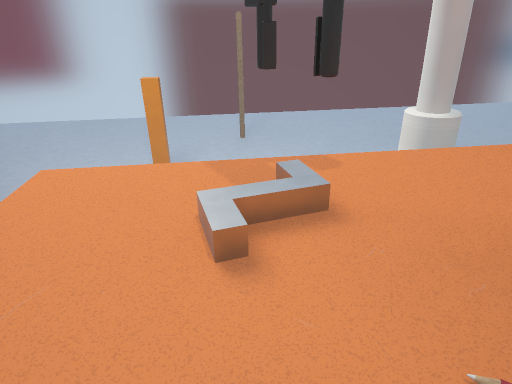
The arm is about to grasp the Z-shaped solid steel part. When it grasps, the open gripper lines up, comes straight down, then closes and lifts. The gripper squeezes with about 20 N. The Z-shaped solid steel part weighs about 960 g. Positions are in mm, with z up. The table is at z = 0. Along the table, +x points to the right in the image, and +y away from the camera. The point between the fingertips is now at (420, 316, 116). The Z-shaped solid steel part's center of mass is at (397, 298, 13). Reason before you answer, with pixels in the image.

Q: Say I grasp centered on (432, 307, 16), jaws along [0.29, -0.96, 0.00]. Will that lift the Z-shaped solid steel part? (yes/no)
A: Open fingertips: (290, 179) and (320, 208)
Their height above the table: 16 mm
Way in: a finger hits the Z-shaped solid steel part at (285, 170).
Answer: no
